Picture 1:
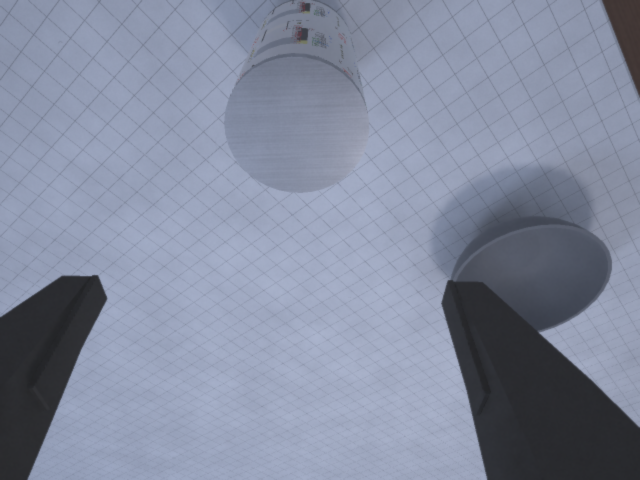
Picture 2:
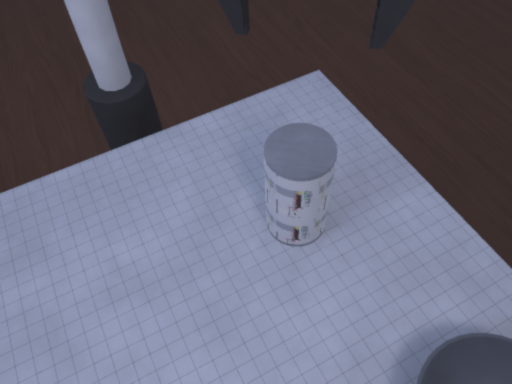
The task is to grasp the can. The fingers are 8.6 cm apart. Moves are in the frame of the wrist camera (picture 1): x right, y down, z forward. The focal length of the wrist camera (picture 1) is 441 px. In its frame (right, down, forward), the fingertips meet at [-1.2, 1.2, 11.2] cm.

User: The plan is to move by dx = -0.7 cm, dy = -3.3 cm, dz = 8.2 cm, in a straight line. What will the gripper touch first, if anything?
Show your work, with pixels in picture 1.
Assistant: Path of the gripper's tip: [274, 288] to [277, 193]
Height above the table: 23.1 cm to 14.7 cm
Nothing is in the way.
Answer: Nothing

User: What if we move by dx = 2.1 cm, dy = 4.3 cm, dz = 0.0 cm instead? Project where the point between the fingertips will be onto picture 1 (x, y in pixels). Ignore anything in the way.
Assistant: [358, 460]

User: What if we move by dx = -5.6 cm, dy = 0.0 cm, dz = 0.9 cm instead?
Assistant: [73, 285]

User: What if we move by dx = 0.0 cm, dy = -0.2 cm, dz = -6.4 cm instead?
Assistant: [212, 335]

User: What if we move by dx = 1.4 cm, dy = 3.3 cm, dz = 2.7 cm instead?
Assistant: [327, 385]

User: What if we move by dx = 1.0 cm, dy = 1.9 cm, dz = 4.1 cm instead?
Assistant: [316, 329]

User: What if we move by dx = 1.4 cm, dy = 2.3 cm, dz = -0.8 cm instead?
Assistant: [332, 390]

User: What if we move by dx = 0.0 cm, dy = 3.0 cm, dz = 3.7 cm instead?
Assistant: [285, 366]

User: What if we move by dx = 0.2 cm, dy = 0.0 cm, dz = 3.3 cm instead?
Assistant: [291, 277]
